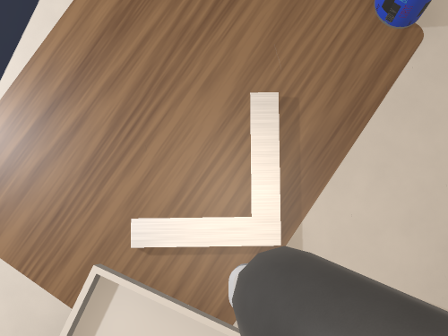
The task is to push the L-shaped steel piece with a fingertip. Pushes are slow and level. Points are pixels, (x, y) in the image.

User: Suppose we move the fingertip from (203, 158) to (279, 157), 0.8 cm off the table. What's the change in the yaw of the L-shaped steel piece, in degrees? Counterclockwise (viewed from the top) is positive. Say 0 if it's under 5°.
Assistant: -18
